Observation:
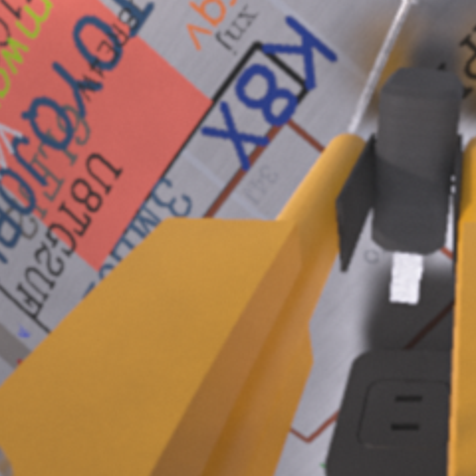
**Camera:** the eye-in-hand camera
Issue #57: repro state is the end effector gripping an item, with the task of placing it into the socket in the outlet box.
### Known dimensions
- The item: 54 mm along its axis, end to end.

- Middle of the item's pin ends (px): (406, 289)
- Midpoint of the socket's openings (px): (406, 412)
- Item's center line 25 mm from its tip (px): (413, 197)
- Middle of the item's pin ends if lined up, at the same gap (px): (399, 297)
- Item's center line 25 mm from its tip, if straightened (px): (402, 197)
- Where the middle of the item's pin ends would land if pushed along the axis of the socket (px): (412, 403)
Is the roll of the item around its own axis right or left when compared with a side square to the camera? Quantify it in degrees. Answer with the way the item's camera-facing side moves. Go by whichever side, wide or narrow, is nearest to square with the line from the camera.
3.0° left
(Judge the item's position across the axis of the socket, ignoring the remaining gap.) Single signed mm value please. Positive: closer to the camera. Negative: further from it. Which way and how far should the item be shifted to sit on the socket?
4.1
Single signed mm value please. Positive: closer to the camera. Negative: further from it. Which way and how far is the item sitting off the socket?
-4.1
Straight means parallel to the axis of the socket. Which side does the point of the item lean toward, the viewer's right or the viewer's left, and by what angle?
The viewer's left, 6.1°
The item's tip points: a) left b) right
a
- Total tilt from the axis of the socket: 6.1°
